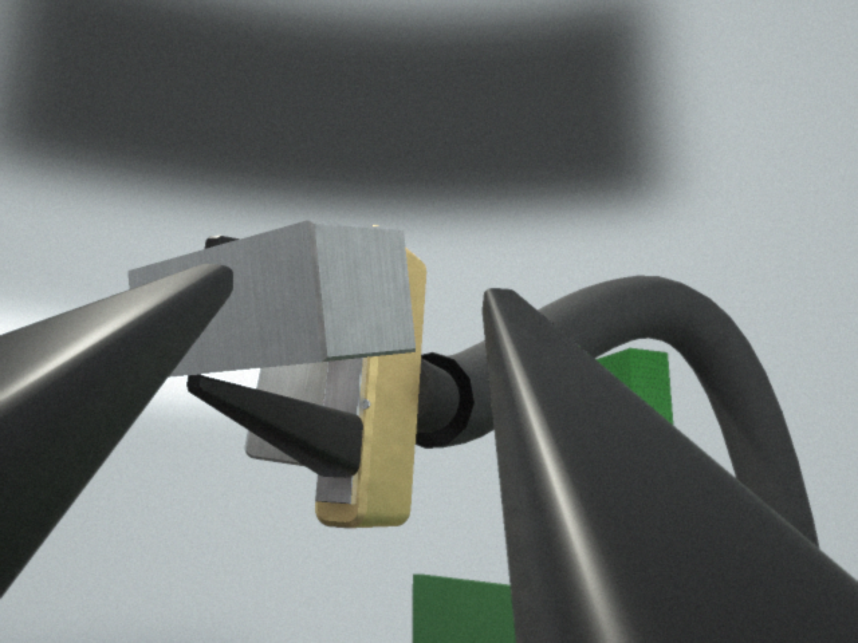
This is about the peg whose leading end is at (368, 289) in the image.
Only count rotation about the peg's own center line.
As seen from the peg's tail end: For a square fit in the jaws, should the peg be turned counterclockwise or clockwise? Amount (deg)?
14° counterclockwise
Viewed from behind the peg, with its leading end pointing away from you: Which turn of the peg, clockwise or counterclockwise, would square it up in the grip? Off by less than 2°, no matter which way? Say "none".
Counterclockwise
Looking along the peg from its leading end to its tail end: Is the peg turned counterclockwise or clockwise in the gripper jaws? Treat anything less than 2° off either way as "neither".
Counterclockwise
